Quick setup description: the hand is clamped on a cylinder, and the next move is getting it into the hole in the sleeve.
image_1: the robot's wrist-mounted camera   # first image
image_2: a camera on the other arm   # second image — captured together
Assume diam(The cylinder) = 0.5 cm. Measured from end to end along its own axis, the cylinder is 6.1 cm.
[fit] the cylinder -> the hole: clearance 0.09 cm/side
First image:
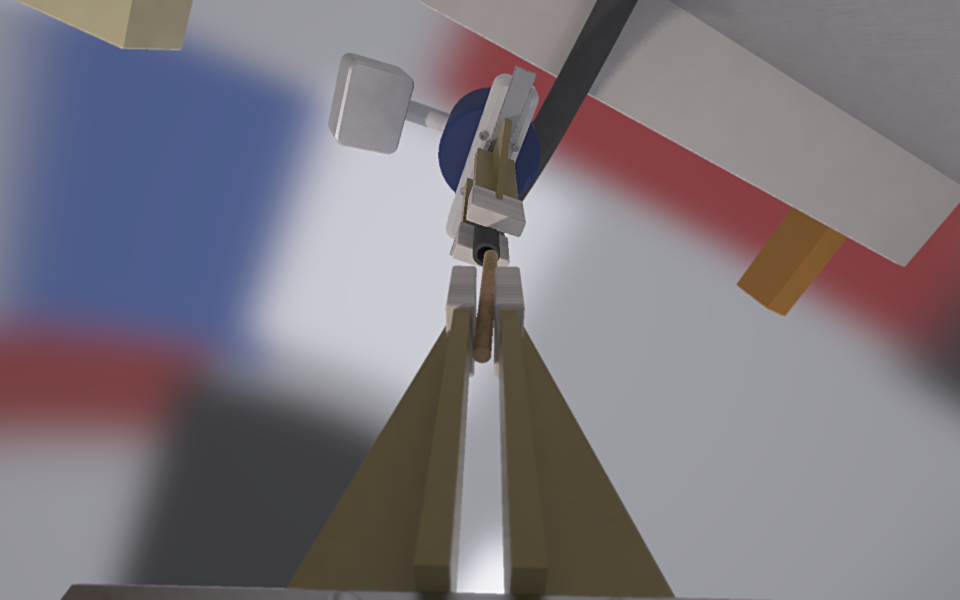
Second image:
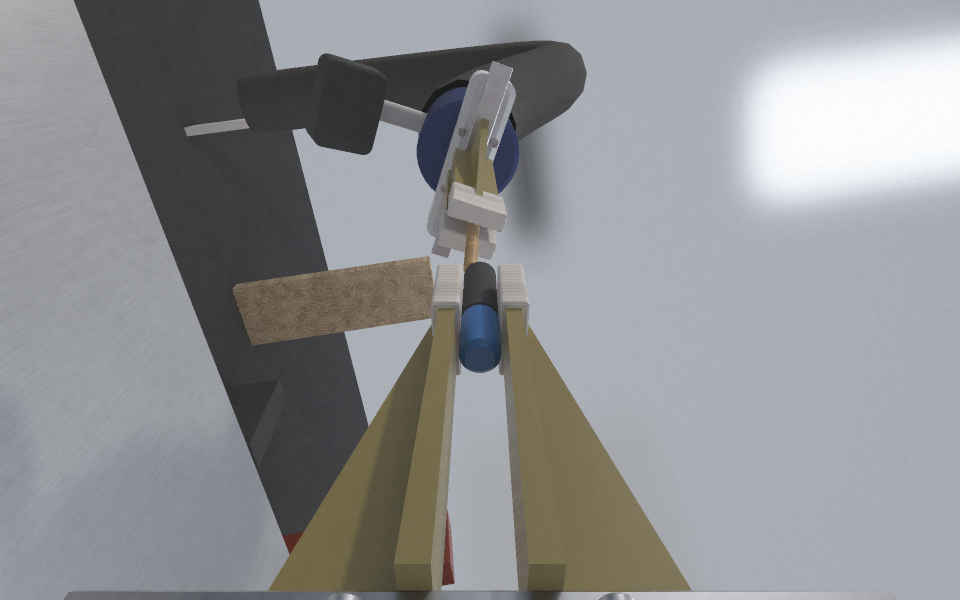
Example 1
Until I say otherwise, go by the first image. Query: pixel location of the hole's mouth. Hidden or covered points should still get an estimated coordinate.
(486, 254)
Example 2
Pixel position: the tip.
(491, 256)
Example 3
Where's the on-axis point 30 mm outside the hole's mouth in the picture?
(485, 293)
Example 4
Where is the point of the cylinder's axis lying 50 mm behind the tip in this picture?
(484, 331)
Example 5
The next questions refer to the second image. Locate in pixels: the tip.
(470, 268)
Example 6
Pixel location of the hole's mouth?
(480, 275)
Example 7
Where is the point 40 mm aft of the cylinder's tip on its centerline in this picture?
(473, 225)
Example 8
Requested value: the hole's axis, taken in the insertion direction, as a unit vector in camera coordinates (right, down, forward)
[0.00, 0.47, -0.88]
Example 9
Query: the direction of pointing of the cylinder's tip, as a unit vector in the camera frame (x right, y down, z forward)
[-0.01, 0.50, -0.86]
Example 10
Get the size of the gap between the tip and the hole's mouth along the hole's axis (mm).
7.1 mm
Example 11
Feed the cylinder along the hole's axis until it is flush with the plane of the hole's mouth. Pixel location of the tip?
(470, 277)
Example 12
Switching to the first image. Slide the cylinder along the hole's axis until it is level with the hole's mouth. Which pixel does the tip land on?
(491, 248)
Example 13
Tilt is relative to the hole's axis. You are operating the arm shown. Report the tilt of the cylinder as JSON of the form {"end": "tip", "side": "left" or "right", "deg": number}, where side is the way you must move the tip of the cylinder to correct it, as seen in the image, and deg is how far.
{"end": "tip", "side": "left", "deg": 2}
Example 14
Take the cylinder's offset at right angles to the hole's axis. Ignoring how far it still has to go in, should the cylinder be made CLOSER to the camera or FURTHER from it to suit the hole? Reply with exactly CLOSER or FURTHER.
FURTHER
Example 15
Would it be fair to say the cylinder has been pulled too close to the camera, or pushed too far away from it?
pulled
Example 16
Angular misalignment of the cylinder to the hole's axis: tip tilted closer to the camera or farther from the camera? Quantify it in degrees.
0°
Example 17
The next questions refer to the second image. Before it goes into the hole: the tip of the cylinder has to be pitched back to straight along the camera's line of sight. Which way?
Toward the lens
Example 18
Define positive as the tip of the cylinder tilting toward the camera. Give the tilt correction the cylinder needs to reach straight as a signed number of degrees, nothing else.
2
